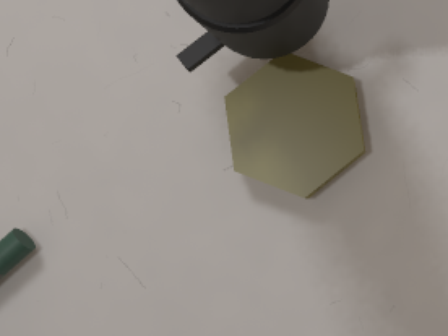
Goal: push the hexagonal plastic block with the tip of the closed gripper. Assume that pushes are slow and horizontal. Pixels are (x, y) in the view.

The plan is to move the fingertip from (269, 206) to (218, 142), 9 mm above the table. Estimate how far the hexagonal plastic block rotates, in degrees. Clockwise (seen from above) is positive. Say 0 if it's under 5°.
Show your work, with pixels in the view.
In the view, it goes mostly up.
The center of mass is at (296, 125).
The push's line passes left of the center of mass.
Pushing up, left of the center of mass, turns it clockwise.
Answer: 23
